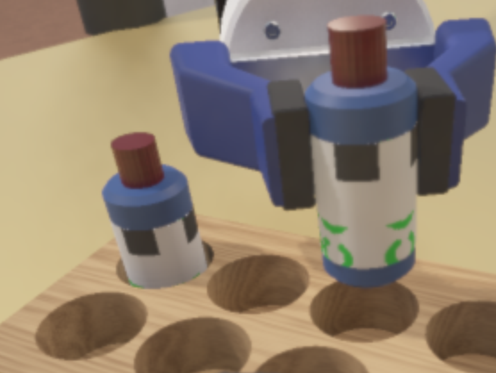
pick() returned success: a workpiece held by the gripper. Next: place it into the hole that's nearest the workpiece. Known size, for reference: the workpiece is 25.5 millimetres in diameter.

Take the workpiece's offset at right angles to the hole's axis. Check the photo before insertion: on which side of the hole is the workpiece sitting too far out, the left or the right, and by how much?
The right, 1.9 mm

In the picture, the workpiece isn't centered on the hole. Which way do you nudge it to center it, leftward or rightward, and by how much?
Leftward, 1.9 mm
